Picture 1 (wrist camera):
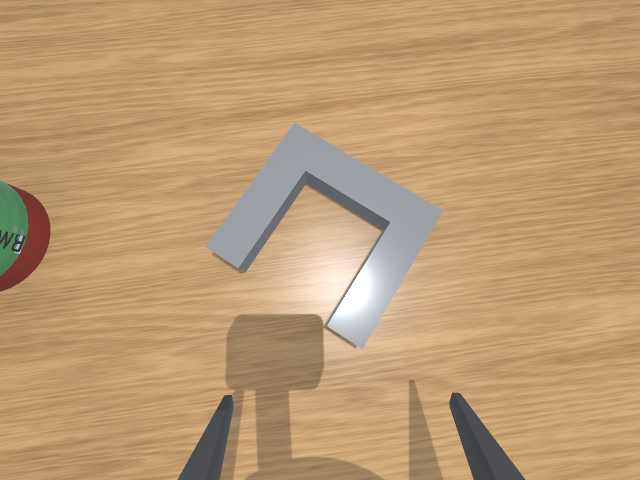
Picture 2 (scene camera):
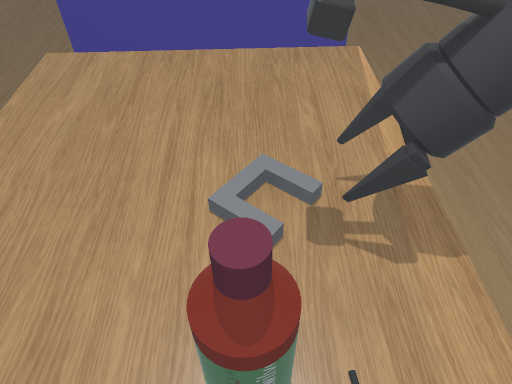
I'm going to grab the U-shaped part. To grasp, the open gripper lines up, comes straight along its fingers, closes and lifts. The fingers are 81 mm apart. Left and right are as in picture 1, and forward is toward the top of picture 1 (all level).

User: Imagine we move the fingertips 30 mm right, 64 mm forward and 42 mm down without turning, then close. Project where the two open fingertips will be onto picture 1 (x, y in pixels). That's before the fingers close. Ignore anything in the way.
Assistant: [315, 248] and [467, 248]

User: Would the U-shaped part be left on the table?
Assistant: No.

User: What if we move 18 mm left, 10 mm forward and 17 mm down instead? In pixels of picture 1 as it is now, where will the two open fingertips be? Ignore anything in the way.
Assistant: [201, 363] and [391, 362]

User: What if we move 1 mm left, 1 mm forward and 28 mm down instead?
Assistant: [246, 381] and [425, 379]
